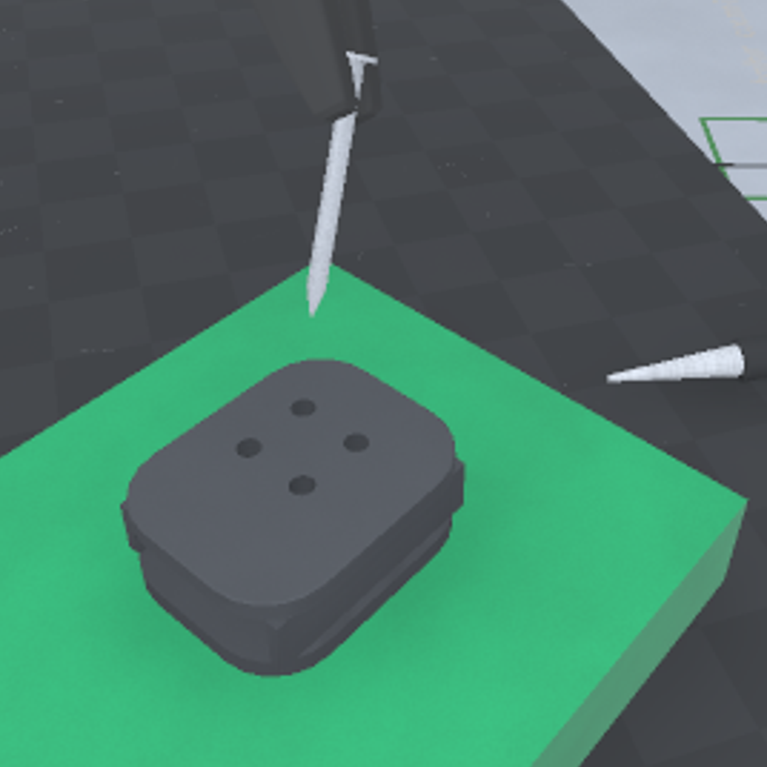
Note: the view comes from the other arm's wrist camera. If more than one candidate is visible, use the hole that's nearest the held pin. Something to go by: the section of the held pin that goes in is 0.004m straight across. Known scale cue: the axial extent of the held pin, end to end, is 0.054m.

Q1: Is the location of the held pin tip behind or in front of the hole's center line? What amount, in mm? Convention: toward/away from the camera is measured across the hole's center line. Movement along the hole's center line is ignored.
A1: Behind, 4.5 mm

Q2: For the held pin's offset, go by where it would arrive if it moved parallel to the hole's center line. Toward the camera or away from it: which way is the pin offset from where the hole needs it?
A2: Away

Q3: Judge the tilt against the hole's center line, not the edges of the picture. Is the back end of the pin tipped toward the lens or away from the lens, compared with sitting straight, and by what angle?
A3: Away from the lens, 29°

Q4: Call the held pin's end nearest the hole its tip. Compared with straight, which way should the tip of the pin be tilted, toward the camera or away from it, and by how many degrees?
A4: Away from the camera, 29°

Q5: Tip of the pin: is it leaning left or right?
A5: Left.

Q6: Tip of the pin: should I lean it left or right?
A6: Right.

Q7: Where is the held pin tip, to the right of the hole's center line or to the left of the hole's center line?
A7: Right

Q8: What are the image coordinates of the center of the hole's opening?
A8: (303, 407)

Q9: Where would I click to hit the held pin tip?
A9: (311, 315)

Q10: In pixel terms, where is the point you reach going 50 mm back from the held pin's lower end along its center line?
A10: (352, 74)

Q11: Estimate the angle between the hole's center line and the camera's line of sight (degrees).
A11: 46 degrees

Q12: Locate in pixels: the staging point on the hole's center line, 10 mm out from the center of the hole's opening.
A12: (301, 374)

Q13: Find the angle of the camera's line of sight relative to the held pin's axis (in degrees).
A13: 79 degrees

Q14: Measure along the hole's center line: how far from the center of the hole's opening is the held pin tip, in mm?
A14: 22.0 mm

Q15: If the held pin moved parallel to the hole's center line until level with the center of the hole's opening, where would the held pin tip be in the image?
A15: (316, 392)
